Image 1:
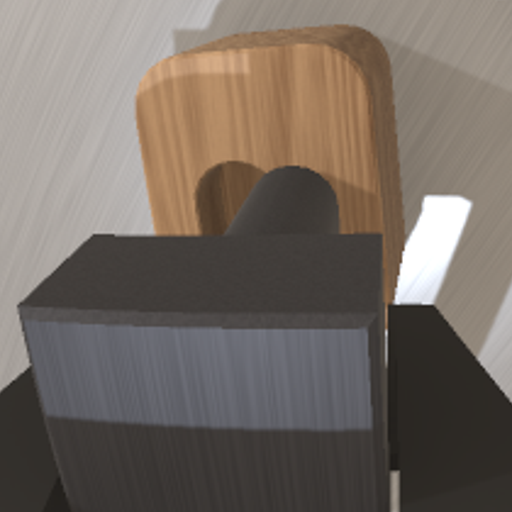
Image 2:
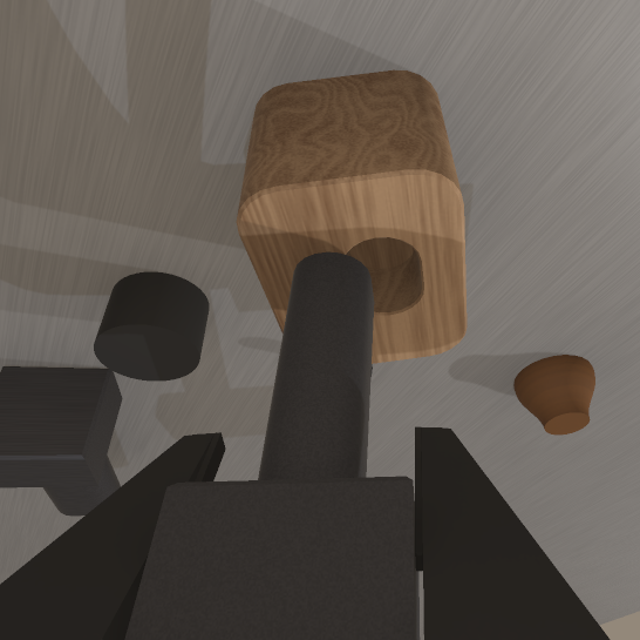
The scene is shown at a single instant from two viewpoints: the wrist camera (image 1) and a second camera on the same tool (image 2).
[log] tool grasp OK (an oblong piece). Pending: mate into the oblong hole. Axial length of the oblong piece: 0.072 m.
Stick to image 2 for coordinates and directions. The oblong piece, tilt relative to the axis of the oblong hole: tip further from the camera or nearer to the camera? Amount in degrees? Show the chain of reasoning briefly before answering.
Tip at (335, 287)
50 mm back along its center line: (311, 518)
If it were straight, that would be at (337, 515)
The difference has a component of 2.4 px further from the camera
At about 2.28 px/mm, that's 2.4 / 2.28 = 1.1 mm
Its rear end leans asin(1.1 / 50) = 1° that way, so its tip points nearer to the camera
Answer: 1 degree nearer
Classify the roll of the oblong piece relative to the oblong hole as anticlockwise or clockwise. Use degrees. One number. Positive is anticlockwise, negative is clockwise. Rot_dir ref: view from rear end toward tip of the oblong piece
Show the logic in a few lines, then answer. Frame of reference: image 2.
Across its tip, its midline runs from (303, 287) to (367, 286)
Matched to the oblong hole, that would run from (304, 289) to (367, 285)
So it's rolled about 3° clockwise
Answer: -3
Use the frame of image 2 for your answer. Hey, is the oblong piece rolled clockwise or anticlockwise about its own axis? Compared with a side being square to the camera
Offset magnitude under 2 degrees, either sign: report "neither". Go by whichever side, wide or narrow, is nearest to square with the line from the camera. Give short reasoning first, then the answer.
Across its tip, its midline runs from (303, 287) to (367, 286)
Square to the camera, that would run from (303, 283) to (367, 290)
So it's rolled about 12° anticlockwise
Answer: Anticlockwise
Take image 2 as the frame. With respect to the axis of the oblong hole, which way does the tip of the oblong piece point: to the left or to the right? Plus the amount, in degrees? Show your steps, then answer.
Tip at (335, 287)
50 mm back along its center line: (311, 518)
If it were straight, that would be at (337, 515)
The difference has a component of 26.6 px to the left
At about 6.21 px/mm, that's 26.6 / 6.21 = 4.3 mm
Its rear end leans asin(4.3 / 50) = 5° that way, so its tip points to the right
Answer: 5 degrees right
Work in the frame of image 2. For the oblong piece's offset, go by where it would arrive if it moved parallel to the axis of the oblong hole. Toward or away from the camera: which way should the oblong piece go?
Toward the camera
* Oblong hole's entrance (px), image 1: (241, 226)
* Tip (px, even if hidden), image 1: (295, 228)
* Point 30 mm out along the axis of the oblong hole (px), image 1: (188, 293)
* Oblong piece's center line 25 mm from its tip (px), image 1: (276, 282)
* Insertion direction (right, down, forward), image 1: [0.08, -0.22, 0.97]
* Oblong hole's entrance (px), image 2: (383, 279)
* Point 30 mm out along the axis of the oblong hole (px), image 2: (393, 396)
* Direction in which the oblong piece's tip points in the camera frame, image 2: [-0.02, -0.76, 0.65]
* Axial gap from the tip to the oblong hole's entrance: 0.8 mm
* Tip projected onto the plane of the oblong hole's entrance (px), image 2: (335, 284)
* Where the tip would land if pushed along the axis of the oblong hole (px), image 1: (296, 226)
